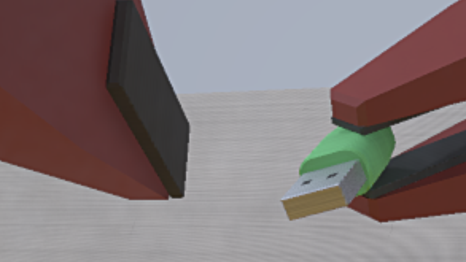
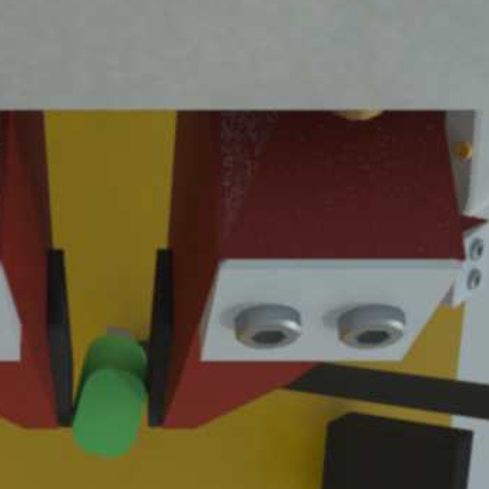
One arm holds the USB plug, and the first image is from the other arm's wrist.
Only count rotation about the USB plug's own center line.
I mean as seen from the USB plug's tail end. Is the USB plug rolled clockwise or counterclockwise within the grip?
clockwise

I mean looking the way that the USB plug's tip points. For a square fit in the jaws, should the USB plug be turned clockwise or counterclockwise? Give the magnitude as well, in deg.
15 degrees counterclockwise

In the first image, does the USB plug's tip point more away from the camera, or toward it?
toward

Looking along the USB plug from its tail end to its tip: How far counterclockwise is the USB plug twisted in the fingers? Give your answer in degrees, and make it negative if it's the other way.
-15
